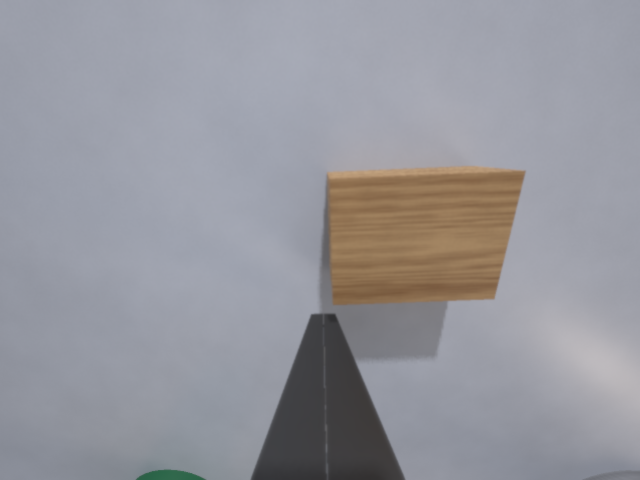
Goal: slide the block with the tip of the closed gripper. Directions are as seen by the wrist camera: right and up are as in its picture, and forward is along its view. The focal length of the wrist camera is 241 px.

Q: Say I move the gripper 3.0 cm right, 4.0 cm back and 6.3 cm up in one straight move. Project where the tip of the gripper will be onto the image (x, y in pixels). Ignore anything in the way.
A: [430, 148]

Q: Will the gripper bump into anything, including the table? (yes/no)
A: yes
